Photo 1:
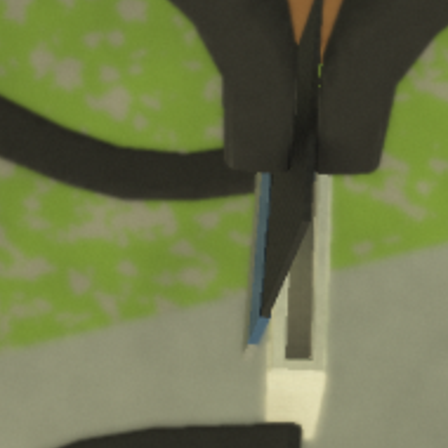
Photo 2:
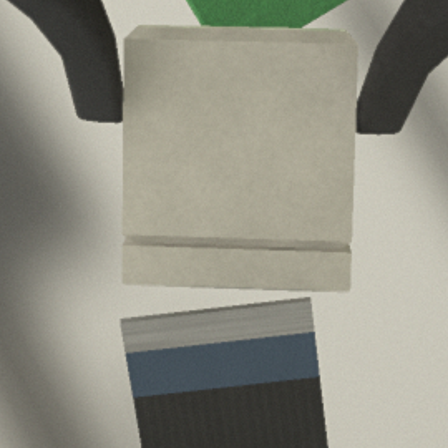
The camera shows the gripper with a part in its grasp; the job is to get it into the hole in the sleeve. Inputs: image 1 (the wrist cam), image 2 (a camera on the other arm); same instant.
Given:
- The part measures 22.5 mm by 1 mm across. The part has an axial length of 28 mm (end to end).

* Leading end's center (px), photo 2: (215, 309)
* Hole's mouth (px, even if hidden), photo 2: (236, 282)

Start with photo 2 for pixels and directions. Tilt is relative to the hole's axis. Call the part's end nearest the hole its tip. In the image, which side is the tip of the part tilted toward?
Left

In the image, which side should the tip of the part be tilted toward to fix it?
Right
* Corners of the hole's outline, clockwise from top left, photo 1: (294, 126), (318, 127), (310, 358), (285, 357)

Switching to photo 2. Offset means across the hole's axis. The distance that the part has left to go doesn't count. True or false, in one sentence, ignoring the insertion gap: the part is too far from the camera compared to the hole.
False, it is not too far from the camera.

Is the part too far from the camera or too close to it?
Too close to the camera, by 5 mm.
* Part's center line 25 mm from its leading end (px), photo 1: (306, 119)
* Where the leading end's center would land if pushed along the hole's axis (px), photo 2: (215, 294)
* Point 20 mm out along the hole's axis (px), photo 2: (232, 439)

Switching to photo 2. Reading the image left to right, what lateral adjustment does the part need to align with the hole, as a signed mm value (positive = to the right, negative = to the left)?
+2 mm

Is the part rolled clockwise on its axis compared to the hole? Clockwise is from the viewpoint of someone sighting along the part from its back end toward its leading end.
Yes
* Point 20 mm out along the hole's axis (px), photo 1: (310, 161)
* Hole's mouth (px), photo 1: (302, 238)
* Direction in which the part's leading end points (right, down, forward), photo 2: [-0.13, -0.96, -0.25]
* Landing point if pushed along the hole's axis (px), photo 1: (254, 258)

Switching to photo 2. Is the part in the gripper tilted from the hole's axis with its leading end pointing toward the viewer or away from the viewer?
Toward

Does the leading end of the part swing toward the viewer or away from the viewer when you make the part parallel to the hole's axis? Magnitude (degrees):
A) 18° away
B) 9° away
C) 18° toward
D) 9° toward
B
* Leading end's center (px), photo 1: (255, 252)
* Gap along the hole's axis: 2 mm

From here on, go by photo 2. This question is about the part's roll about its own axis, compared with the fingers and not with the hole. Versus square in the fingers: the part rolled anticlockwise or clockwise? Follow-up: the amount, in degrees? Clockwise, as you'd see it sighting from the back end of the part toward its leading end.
Clockwise, 2°
